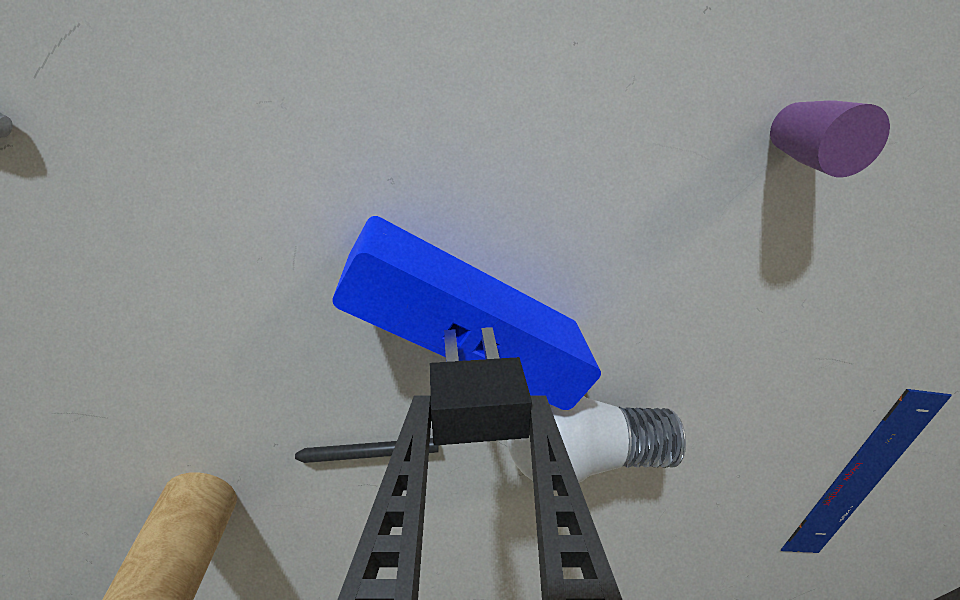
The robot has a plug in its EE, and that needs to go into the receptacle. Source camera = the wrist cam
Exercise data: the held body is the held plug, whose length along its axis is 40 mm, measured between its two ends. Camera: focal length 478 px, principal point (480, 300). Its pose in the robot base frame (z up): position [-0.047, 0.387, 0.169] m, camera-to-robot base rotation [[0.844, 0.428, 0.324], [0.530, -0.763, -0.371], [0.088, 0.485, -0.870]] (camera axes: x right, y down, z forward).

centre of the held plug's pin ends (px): (468, 333)
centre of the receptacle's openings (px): (471, 341)
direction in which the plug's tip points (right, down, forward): [-0.11, -0.52, 0.85]
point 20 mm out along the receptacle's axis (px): (476, 378)
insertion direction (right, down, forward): [-0.09, -0.48, 0.87]
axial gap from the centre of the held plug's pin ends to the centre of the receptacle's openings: 5.7 mm
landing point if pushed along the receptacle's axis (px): (467, 323)

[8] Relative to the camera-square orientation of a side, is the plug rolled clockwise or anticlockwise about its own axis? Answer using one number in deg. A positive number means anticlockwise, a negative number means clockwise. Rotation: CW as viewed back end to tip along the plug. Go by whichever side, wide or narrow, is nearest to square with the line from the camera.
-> -6

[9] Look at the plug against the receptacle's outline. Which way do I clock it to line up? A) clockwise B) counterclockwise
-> A

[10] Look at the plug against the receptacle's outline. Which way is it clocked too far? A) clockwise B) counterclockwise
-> B

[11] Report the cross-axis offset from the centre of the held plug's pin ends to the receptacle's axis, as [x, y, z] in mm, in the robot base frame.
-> [5.1, -5.4, 0.0]

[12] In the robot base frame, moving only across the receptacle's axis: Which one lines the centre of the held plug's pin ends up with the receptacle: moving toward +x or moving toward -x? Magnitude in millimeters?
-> 5.1 mm +x

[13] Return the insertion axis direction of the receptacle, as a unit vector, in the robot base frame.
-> [0.00, 0.00, -1.00]

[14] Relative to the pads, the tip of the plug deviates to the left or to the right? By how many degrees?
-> 6 degrees left

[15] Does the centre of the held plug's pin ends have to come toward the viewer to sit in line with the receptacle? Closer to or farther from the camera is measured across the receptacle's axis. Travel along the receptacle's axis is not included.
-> no

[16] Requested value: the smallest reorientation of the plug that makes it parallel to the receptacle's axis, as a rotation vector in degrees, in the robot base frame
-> [-1, -2, 0]

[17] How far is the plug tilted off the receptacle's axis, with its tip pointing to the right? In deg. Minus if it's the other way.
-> -1

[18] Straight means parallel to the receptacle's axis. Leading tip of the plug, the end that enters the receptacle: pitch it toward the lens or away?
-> Away

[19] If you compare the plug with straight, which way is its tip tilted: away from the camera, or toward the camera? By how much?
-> Toward the camera, 2 degrees
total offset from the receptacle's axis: 7.4 mm
